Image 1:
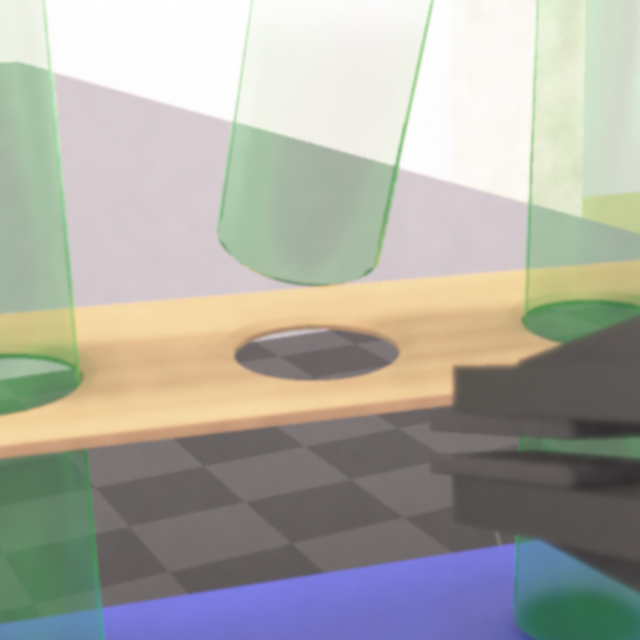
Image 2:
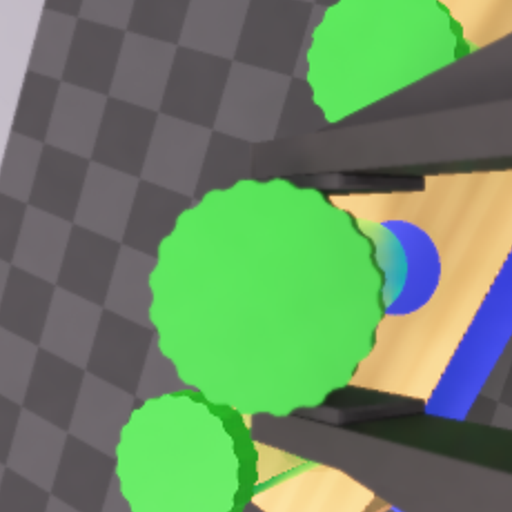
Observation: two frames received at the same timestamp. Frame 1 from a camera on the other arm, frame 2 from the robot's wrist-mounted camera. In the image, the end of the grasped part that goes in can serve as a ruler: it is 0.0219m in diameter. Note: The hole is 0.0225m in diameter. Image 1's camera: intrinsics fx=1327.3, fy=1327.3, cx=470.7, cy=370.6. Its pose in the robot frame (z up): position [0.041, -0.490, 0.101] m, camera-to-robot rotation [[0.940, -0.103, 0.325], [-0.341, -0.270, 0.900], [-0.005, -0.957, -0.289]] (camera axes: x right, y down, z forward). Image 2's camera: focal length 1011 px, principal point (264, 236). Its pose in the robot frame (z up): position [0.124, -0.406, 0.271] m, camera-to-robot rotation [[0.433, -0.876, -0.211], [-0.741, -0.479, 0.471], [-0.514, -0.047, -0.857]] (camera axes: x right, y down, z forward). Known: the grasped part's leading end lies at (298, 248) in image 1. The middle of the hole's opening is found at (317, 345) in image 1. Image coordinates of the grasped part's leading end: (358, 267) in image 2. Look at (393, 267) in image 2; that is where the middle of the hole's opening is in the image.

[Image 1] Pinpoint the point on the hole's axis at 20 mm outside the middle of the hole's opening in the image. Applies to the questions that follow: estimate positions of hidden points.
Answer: (314, 201)

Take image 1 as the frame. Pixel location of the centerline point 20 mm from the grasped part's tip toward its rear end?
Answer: (323, 110)

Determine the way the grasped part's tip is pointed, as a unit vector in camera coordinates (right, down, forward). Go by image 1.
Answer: [-0.22, 0.82, 0.52]

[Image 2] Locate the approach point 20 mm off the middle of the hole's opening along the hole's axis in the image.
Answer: (361, 269)

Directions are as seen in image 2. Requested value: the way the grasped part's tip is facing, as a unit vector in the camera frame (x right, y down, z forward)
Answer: [0.19, 0.00, 0.98]

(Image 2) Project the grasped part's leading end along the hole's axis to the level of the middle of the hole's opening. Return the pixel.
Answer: (378, 266)

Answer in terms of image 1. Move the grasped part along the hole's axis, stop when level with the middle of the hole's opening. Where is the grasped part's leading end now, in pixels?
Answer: (300, 339)

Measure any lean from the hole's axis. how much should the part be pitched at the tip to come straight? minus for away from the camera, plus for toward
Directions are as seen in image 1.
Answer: +13°

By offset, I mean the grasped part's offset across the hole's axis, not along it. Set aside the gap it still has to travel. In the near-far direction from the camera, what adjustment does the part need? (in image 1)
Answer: Move it nearer the camera.

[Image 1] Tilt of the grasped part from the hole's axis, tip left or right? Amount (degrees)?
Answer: 10 deg left
